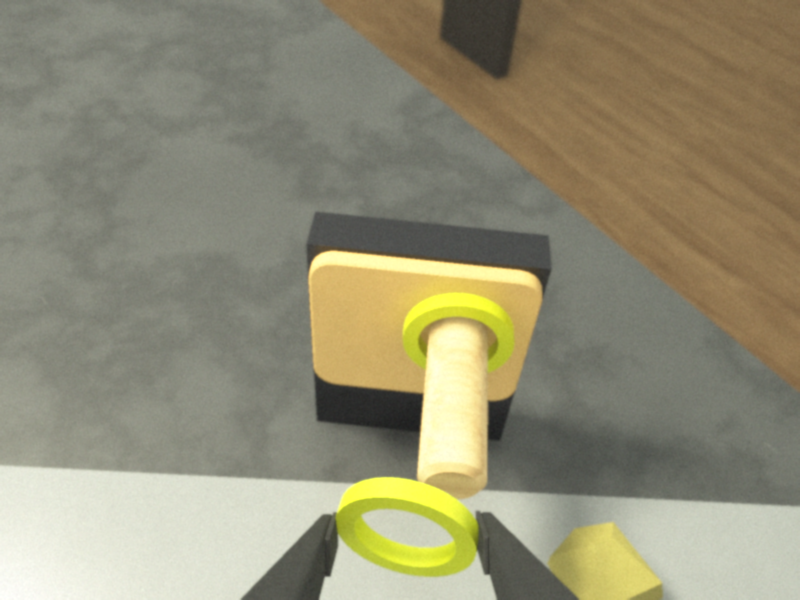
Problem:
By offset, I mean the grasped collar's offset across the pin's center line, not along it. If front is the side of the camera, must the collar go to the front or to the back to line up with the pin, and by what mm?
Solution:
To the back, 6 mm.

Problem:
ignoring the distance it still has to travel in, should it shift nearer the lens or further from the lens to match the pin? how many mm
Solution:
further from the lens, 6 mm

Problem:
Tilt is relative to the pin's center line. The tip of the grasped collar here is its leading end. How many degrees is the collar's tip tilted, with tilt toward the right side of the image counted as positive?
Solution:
8°

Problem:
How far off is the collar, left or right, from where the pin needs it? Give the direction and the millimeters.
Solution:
11 mm left

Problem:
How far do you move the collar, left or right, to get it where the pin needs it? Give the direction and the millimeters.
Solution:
11 mm right

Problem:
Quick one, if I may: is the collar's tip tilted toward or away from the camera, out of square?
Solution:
Away
